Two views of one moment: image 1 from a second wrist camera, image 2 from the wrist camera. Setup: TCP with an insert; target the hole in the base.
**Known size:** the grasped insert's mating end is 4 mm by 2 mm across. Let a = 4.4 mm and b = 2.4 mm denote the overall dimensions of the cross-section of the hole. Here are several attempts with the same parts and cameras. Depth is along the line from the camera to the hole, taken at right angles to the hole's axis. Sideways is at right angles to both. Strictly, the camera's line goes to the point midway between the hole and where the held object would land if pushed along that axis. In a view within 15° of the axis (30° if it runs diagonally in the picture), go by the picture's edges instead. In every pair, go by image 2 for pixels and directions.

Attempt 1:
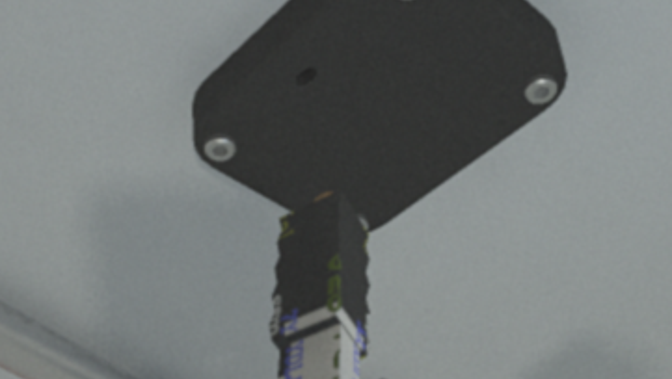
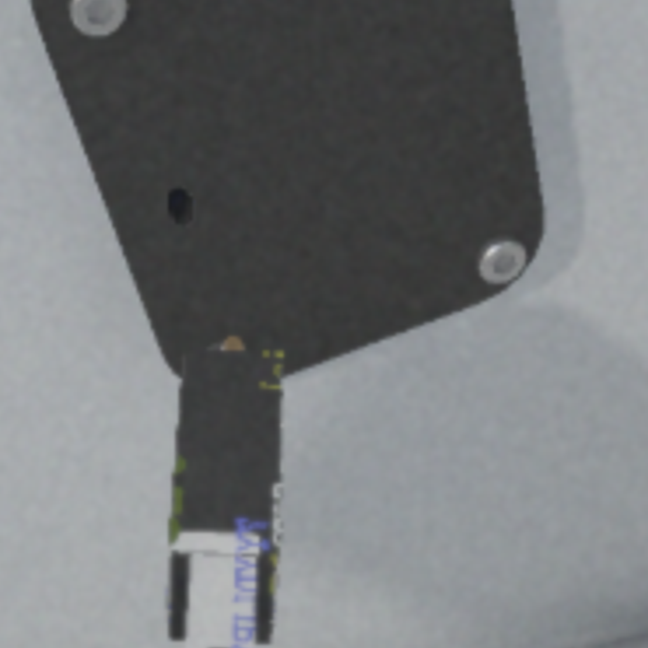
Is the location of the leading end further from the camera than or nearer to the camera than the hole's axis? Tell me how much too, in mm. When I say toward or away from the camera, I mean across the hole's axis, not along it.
Nearer, 3 mm
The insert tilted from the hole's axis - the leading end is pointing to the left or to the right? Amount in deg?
Right, 14°

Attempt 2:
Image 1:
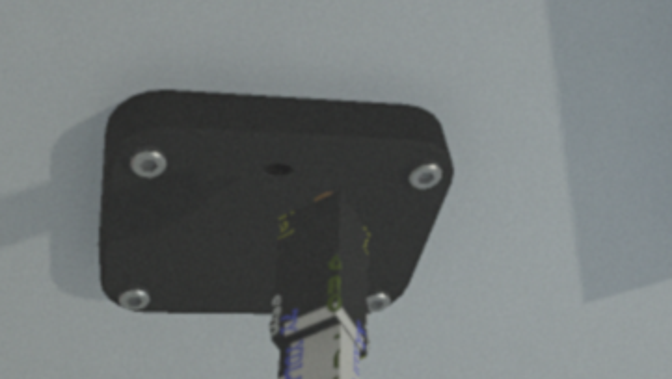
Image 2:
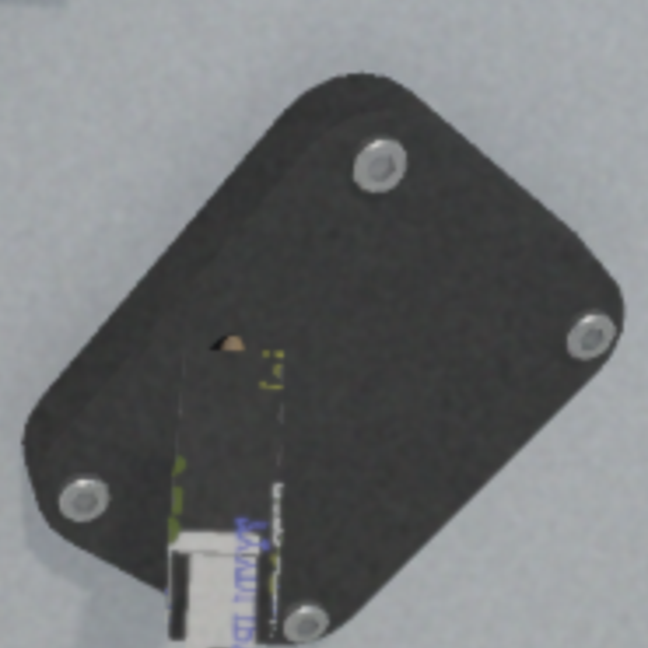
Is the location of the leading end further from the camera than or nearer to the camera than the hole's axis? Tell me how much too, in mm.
Nearer, 7 mm
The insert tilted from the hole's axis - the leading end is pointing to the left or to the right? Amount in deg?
Right, 16°

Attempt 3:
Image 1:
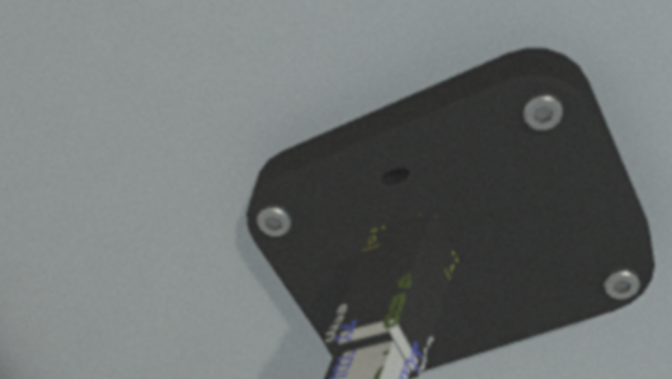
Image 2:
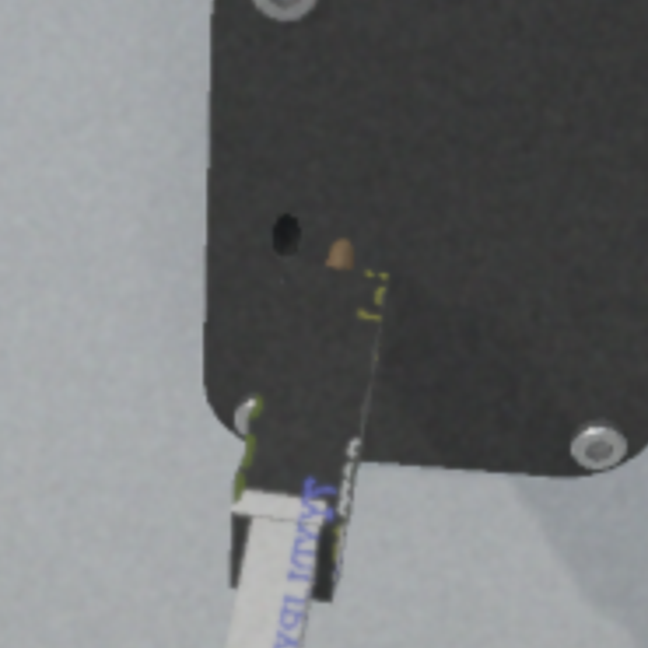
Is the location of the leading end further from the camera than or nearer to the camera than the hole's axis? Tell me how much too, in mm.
Nearer, 3 mm
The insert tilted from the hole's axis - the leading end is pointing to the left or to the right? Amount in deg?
Right, 4°

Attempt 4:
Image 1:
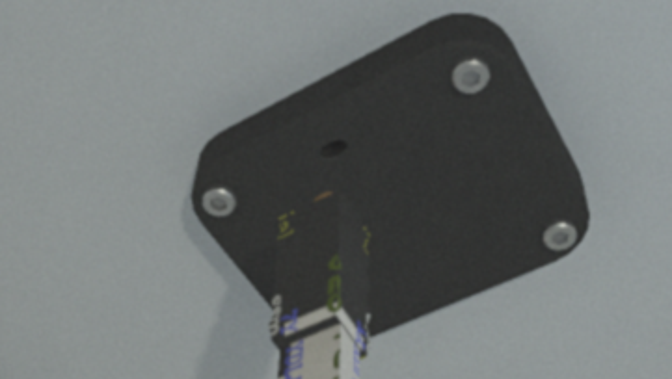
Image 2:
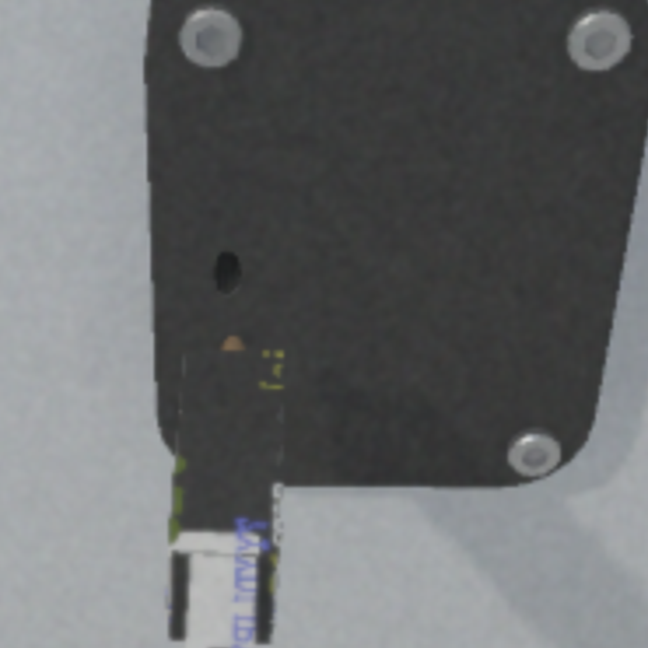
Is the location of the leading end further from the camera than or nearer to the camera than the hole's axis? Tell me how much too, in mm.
Further, 1 mm
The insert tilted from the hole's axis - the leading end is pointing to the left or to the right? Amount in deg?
Right, 1°

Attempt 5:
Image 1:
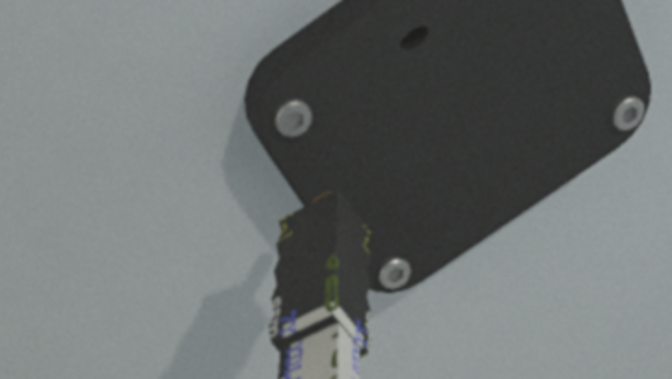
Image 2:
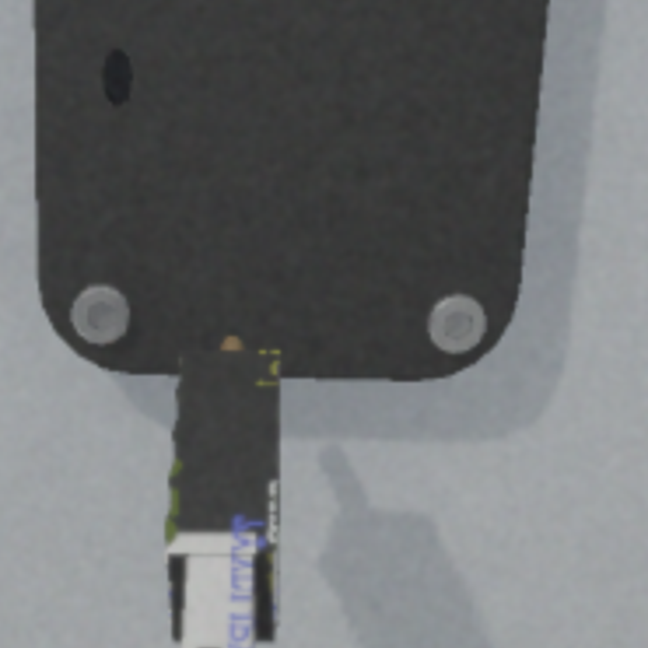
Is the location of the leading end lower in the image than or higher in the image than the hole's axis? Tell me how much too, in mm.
Lower, 22 mm
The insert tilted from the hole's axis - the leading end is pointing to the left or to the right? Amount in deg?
Right, 4°

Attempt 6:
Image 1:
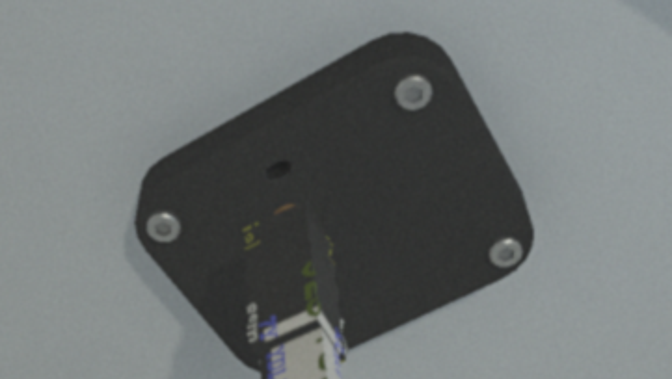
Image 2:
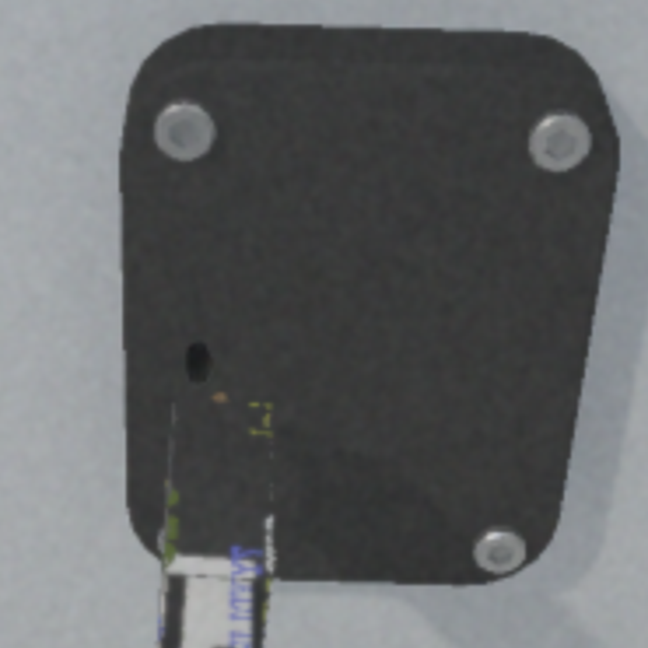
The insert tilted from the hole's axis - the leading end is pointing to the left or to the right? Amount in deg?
Left, 1°
